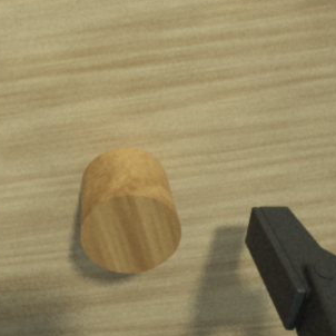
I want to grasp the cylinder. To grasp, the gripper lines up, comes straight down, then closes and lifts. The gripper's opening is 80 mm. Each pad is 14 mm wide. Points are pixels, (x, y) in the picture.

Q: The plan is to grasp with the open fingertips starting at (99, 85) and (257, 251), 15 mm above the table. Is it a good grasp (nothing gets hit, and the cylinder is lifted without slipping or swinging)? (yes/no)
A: no
